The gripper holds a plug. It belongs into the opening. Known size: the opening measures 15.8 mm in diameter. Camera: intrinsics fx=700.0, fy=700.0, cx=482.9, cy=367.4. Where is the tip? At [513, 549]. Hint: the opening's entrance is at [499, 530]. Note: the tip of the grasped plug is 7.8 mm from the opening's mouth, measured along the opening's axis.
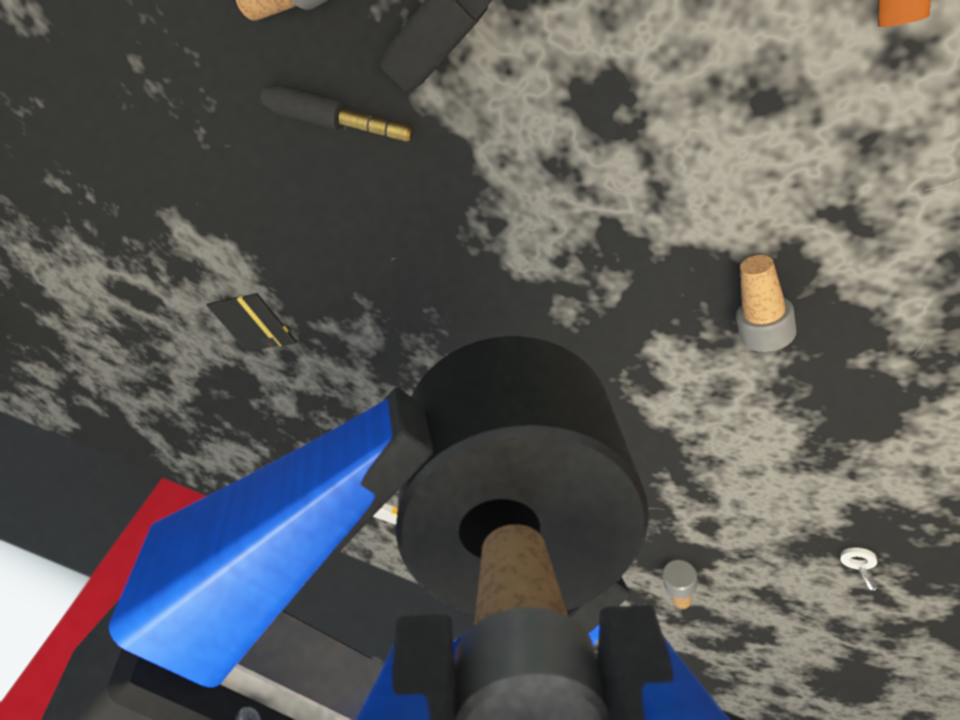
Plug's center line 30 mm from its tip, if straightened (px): [532, 699]
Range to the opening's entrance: 13.8 cm
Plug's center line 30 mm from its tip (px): [528, 694]
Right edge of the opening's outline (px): [540, 526]
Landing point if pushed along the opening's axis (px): [510, 520]
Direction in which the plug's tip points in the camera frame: [-0.03, -0.46, 0.89]

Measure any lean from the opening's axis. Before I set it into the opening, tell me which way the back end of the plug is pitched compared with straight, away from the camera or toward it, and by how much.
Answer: Toward the camera by 2°
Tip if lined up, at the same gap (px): [502, 560]

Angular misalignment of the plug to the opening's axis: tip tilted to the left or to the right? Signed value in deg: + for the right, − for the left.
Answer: +1
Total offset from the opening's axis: 3.2 mm
